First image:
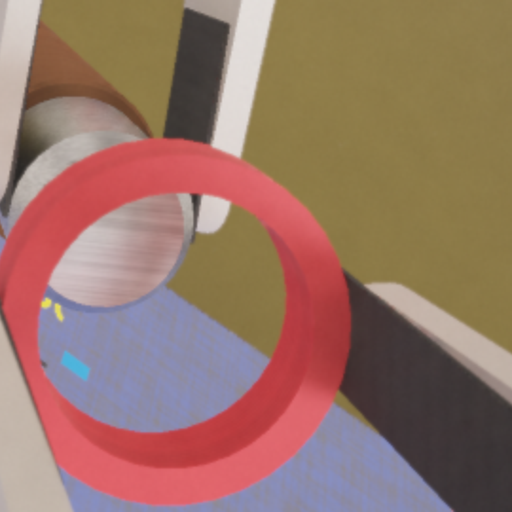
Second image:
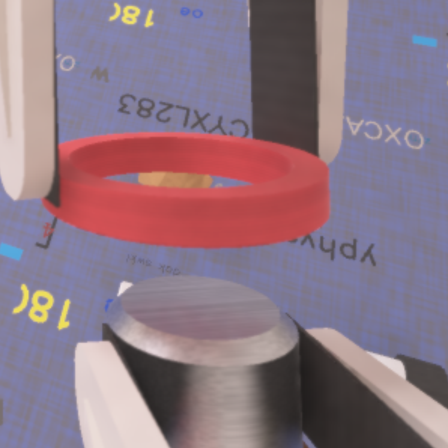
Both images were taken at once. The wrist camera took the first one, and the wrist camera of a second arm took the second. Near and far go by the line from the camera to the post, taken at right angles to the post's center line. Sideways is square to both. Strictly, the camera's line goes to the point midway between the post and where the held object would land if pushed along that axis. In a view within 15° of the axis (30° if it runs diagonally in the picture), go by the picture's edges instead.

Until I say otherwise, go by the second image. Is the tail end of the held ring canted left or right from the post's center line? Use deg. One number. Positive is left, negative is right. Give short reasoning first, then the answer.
Leading end at (176,199)
10 mm back along its center line: (174,125)
If it were straight, that would be at (173,125)
The difference has a component of 0.9 px right
At about 7.72 px/mm, that's 0.9 / 7.72 = 0.1 mm
Its tail end leans asin(0.1 / 10) = 1° that way, so its leading end points left
Answer: -1
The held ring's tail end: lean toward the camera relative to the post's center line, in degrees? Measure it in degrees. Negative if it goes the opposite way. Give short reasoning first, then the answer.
If it were straight, the held ring would be seen about 75° from end-on
It's seen about 74° from end-on
Its tail end leans 75 - 74 = 1° toward the camera, so its leading end points away from the camera
Answer: 1
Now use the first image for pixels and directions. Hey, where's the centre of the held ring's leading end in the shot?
(157,303)
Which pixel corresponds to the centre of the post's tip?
(106,229)
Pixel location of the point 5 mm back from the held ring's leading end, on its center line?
(175,328)
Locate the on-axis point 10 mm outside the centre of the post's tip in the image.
(133,270)
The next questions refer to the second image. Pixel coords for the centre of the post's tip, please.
(197,304)
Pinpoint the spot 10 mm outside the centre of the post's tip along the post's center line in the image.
(194,228)
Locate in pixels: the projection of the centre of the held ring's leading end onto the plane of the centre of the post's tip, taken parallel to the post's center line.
(180,300)
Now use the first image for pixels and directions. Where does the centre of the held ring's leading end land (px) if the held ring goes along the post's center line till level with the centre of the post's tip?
(117,243)
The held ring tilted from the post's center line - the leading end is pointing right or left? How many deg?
Left, 1°
